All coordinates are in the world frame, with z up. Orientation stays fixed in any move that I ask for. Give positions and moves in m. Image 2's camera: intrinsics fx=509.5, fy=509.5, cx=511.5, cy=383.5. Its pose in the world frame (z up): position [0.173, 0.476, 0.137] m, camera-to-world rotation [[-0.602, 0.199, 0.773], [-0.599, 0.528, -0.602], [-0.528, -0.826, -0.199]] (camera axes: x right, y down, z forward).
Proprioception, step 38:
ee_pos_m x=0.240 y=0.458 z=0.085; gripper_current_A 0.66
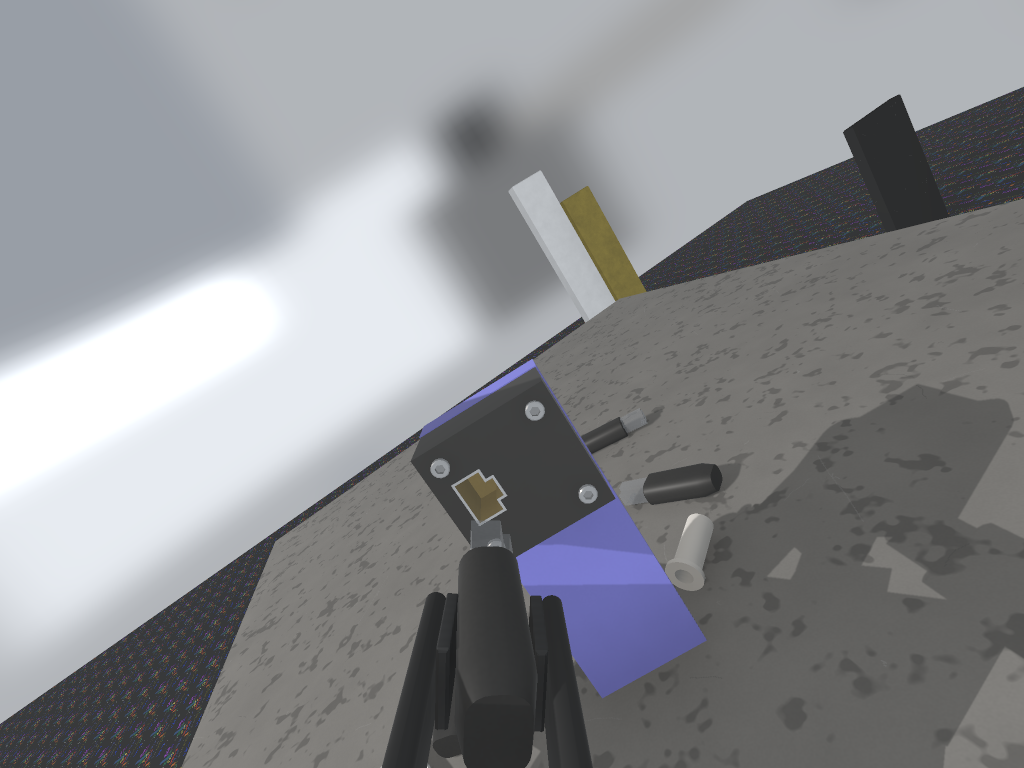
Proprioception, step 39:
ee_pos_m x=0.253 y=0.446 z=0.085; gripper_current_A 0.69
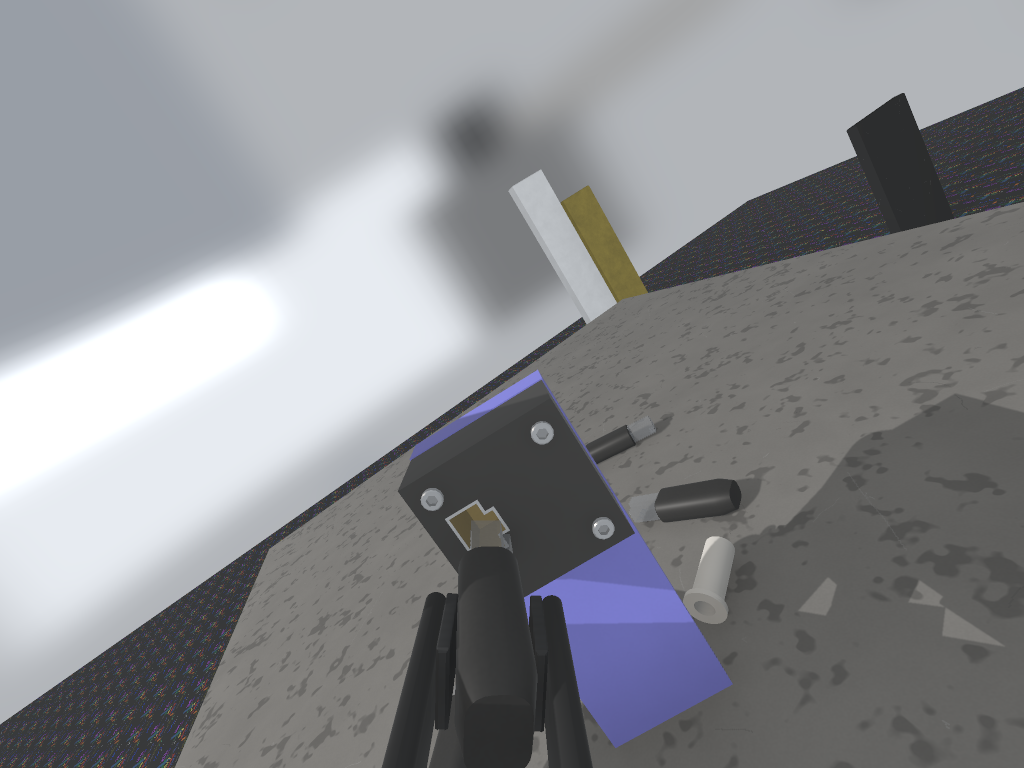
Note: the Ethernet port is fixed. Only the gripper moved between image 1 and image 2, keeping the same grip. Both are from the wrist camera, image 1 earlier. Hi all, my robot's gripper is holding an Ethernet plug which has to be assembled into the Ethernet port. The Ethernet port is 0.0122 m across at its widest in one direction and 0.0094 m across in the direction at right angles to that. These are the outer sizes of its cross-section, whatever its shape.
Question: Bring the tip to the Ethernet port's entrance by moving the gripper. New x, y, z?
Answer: x=0.253 y=0.446 z=0.088

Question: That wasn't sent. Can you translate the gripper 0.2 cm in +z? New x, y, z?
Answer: x=0.253 y=0.446 z=0.087
